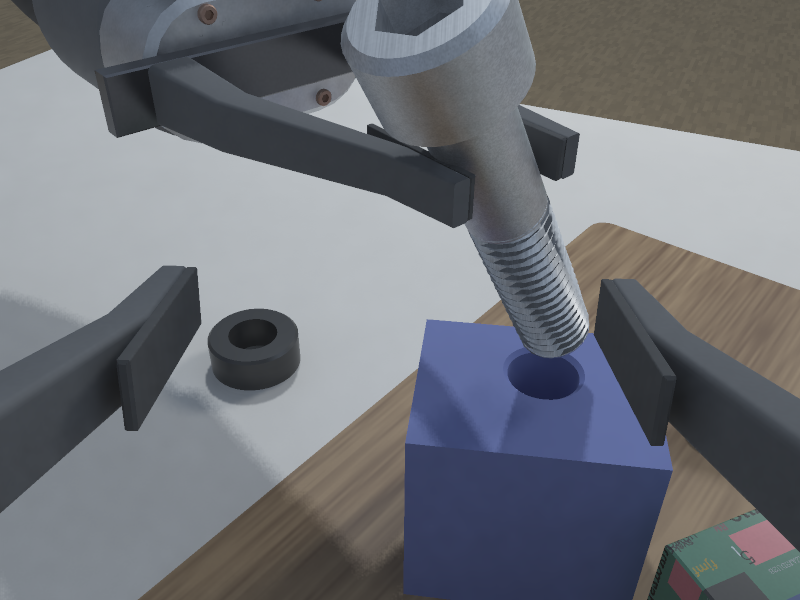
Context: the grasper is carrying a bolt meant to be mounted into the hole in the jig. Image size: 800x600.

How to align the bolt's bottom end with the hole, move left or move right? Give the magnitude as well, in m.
left, 0.0012 m
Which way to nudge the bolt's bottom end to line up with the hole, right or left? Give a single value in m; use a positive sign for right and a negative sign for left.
-0.0012
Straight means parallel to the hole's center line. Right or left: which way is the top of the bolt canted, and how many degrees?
Left, 16 degrees
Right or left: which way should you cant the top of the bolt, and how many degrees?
Right, 16 degrees
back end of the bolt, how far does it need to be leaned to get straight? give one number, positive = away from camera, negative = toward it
+24°
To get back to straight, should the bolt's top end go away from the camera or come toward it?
Away
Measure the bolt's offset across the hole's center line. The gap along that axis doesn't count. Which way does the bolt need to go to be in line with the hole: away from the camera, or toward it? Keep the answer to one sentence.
It needs to go toward the camera.
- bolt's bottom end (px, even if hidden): (554, 328)
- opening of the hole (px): (543, 371)
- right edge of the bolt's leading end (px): (587, 329)
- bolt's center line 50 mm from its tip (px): (510, 220)
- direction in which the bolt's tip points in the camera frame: [0.36, 0.52, 0.77]
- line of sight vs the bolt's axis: 32°
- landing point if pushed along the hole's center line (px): (549, 364)
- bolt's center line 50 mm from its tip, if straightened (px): (580, 165)
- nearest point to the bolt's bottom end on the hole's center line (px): (549, 335)
